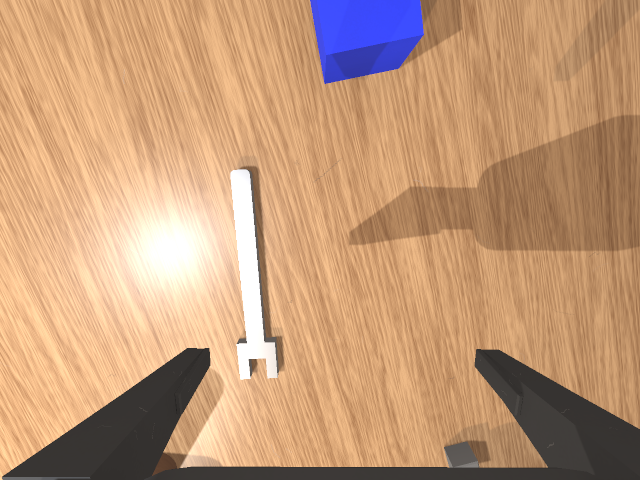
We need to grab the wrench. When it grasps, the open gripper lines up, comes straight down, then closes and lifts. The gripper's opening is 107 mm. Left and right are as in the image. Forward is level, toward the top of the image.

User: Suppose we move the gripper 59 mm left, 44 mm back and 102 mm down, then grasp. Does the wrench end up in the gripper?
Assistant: Yes.

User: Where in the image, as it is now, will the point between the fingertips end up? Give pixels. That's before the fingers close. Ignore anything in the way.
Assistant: (254, 331)

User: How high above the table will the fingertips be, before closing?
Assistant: 5 mm
